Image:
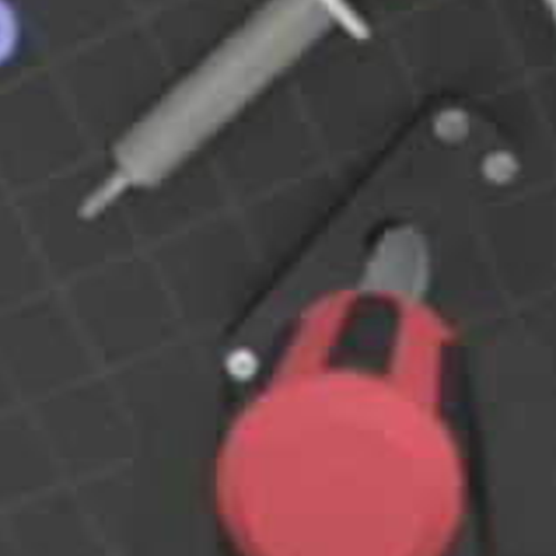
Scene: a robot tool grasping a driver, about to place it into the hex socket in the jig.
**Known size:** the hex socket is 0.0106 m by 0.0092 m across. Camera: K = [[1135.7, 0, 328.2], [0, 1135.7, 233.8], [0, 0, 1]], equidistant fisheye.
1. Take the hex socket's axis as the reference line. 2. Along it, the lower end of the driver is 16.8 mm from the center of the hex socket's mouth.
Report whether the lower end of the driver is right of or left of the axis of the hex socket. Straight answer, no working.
Right
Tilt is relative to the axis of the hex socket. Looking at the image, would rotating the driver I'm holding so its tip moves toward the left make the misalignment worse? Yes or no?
No
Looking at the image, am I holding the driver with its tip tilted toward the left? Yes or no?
No
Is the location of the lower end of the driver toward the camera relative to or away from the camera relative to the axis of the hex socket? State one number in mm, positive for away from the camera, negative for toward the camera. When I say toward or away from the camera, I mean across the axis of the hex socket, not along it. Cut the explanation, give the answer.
-3.5
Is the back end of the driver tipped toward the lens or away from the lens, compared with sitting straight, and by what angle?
Toward the lens, 7°
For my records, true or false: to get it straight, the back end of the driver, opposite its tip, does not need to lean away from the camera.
False
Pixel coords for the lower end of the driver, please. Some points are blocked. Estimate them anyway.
(403, 249)
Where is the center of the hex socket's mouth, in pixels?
(388, 241)
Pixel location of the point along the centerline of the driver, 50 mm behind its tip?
(387, 309)
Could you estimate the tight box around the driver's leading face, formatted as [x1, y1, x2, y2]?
[382, 228, 424, 269]
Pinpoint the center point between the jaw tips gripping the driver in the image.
(350, 398)
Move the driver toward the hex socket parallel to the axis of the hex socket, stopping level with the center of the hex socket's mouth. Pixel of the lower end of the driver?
(402, 225)
